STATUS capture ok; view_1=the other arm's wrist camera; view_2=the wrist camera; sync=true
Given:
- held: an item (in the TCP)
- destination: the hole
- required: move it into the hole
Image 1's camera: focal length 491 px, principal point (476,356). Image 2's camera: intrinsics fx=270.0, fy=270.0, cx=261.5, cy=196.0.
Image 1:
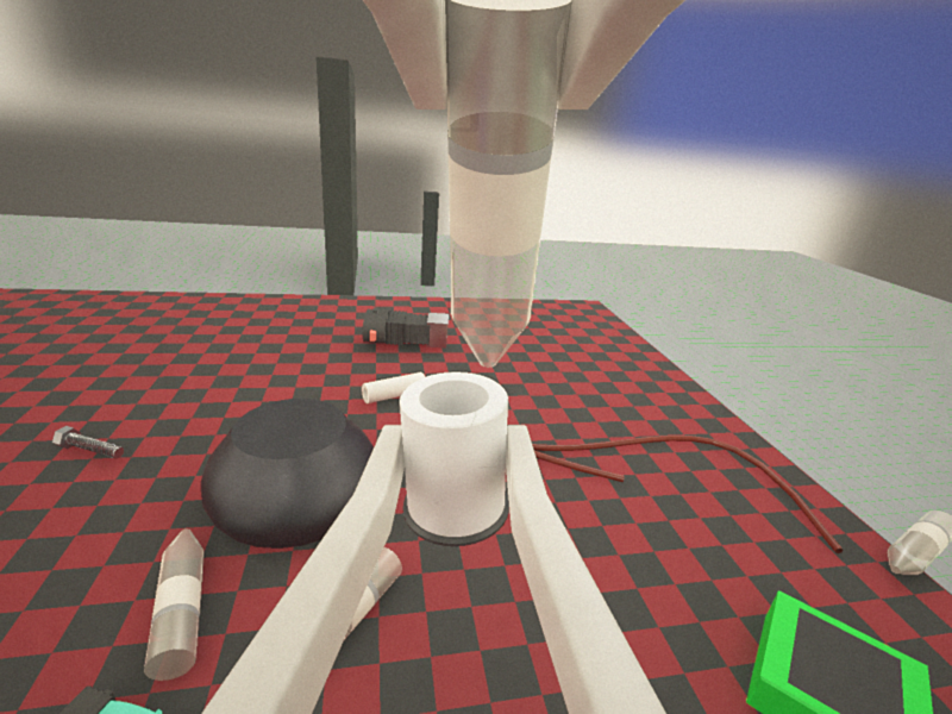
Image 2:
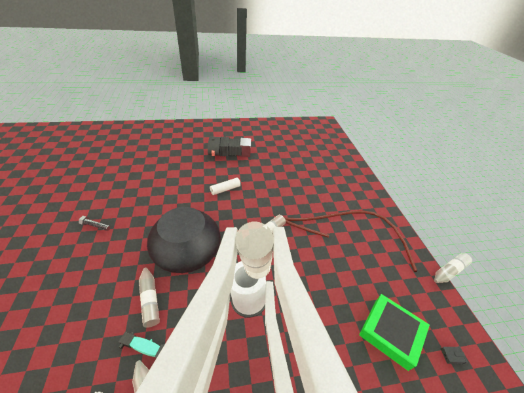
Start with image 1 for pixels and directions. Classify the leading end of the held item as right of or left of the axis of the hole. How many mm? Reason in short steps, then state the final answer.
Tip at (488,360), hole at (454,396)
Gap along the axis ≈ 10.6 mm
Pushed straight in, it lands at (487,396)
Its miss has a component of 33.8 px right
Scale that way ≈ 3.8 px/mm
Offset = 33.8 / 3.8 = 8.9 mm
So: Right, 8.9 mm
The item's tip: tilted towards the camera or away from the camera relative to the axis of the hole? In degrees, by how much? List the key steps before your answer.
If it were straight, the item would be seen about 64° from end-on
It's seen about 43° from end-on
Its back end leans 64 - 43 = 21° towards the camera, so its tip points away from the camera
So: Away, 21°
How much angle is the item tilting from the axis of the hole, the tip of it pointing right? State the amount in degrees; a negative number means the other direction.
-1
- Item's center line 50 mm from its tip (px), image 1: (498,170)
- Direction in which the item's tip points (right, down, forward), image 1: [-0.02, 0.69, 0.72]
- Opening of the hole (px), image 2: (246,276)
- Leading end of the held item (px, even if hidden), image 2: (258,269)
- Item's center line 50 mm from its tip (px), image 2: (256,252)
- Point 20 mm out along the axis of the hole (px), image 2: (245,261)
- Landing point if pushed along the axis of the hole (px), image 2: (258,276)
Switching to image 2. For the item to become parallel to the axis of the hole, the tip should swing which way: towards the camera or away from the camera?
Towards
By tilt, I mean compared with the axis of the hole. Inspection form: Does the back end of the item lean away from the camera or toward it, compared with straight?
The back end leans 21° toward the camera.
